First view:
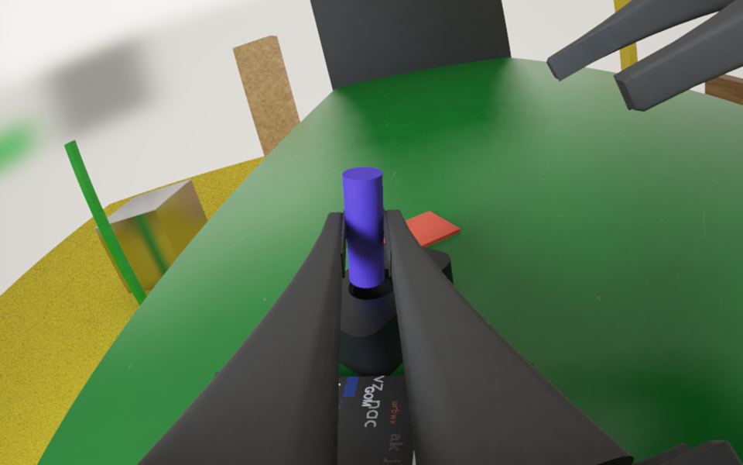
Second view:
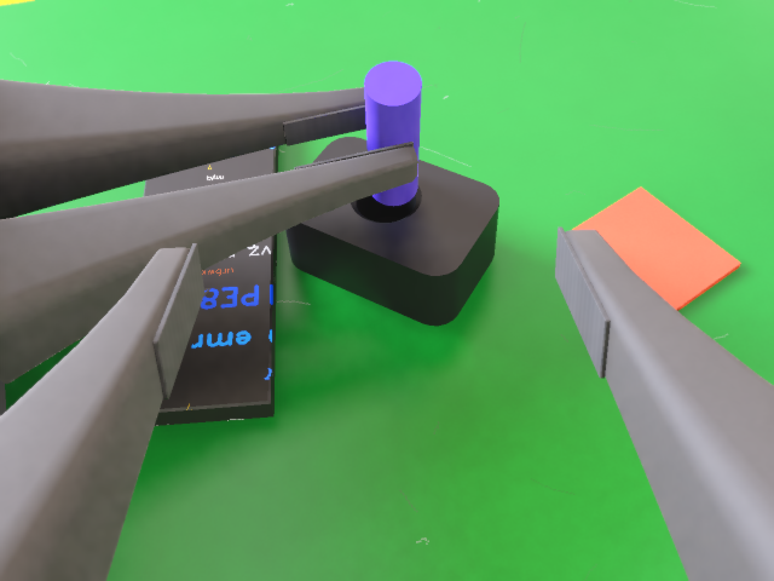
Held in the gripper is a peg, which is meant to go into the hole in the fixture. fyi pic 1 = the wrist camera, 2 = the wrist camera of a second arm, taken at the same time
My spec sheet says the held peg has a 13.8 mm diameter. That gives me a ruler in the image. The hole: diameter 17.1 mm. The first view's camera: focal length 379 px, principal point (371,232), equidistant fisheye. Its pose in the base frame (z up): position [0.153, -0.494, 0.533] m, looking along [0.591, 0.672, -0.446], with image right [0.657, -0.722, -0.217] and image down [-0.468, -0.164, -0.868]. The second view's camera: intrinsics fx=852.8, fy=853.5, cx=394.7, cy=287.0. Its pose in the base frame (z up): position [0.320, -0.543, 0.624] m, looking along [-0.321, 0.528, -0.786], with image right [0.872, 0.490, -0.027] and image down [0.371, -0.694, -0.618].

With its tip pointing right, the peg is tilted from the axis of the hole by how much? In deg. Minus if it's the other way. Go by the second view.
-1
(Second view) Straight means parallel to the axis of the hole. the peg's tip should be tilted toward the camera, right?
yes
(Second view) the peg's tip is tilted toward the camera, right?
no
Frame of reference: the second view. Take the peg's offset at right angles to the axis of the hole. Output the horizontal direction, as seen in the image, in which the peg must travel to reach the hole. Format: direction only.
left
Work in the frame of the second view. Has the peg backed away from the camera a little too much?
Yes
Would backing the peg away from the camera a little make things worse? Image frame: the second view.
Yes
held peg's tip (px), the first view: (367,277)
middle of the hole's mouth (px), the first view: (373,283)
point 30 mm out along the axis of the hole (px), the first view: (355,214)
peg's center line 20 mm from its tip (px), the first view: (365,232)
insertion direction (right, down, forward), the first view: [0.22, 0.87, 0.45]
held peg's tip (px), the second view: (393,185)
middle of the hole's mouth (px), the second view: (385,196)
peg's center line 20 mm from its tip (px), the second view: (393,142)
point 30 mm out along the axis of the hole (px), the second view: (381,114)
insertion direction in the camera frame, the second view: [0.03, 0.62, 0.79]
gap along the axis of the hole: 1.4 mm
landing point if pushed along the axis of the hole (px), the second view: (393,189)
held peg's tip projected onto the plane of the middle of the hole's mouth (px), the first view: (367,280)
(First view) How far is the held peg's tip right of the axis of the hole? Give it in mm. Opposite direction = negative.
-1.9
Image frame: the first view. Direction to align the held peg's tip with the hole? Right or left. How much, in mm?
1.9 mm right
